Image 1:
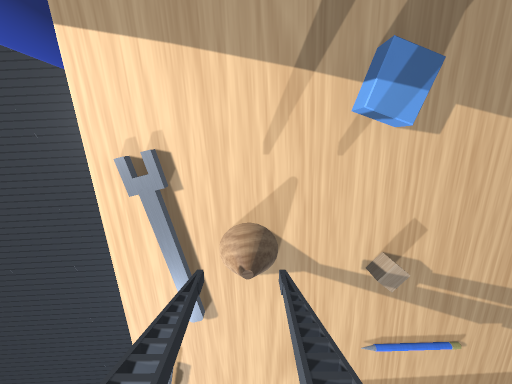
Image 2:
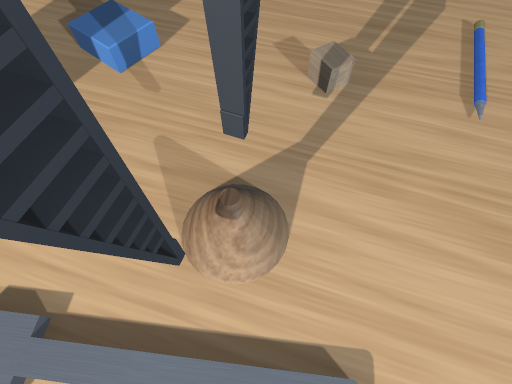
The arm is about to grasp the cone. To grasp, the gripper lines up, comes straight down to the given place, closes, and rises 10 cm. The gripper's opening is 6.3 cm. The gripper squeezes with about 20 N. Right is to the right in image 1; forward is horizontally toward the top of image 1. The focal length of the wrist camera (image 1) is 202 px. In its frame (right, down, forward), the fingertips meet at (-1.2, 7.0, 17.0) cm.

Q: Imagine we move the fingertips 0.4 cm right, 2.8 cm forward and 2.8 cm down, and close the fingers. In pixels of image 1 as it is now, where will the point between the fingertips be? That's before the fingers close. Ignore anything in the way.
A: (247, 230)

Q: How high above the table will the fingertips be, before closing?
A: 2.7 cm

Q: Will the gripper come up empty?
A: Yes.

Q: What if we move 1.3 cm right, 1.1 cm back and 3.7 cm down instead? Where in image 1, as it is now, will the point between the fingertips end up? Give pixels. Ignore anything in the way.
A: (256, 261)

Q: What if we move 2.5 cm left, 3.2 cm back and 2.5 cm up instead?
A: (207, 334)

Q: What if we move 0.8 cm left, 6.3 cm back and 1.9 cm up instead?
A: (231, 356)

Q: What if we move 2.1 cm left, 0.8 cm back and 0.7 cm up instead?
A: (215, 290)
